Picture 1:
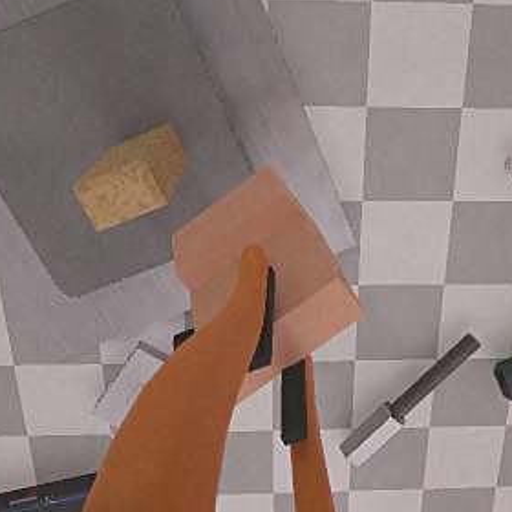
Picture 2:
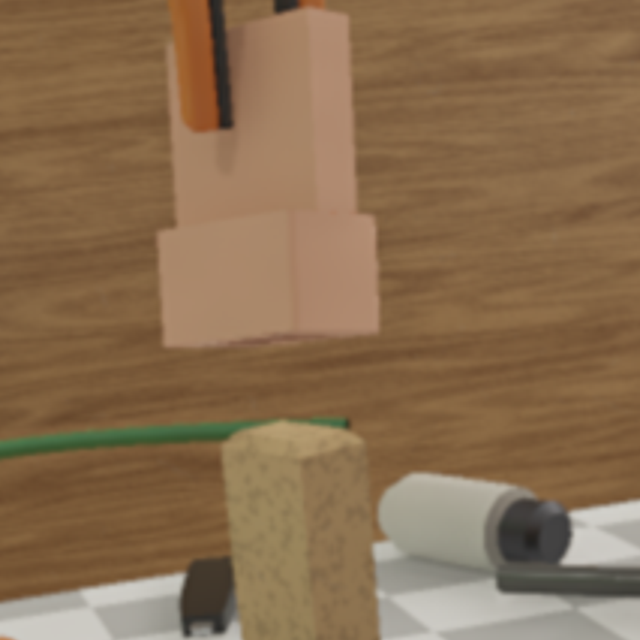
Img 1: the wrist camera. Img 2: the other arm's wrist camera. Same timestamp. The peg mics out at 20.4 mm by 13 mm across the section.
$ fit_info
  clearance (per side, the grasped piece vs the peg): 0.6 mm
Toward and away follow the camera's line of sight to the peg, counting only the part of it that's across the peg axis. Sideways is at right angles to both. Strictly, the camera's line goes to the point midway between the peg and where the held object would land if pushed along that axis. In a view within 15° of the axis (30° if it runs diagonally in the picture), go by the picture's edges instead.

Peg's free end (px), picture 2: (291, 431)
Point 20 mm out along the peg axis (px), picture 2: (279, 300)
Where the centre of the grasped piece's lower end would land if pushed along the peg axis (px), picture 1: (248, 221)
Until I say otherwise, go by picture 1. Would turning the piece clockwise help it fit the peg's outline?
Yes.
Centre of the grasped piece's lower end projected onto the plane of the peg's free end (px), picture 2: (276, 396)
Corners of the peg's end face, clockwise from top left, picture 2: (237, 431), (282, 421), (346, 430), (300, 441)
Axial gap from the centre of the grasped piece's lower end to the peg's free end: 9.6 mm
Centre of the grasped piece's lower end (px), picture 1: (246, 233)
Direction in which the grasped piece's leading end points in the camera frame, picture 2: [0.06, 0.99, 0.15]
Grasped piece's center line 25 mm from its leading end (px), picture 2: (263, 189)
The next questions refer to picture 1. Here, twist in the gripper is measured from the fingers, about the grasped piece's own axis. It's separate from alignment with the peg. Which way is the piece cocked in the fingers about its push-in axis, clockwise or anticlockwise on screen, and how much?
anticlockwise, 14°
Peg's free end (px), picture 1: (118, 198)
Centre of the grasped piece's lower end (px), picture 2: (271, 340)
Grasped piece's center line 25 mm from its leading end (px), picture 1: (262, 280)
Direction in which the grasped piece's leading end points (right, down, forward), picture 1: [-0.24, -0.48, 0.84]
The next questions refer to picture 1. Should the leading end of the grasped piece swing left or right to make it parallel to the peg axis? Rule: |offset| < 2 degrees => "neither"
Right
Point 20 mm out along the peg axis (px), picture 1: (99, 223)
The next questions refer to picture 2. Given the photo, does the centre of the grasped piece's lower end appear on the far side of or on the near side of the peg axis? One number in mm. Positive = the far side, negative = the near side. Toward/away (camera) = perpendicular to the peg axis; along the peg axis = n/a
+33.5
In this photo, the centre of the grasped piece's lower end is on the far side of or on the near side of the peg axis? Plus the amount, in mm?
33.5 mm to the far side
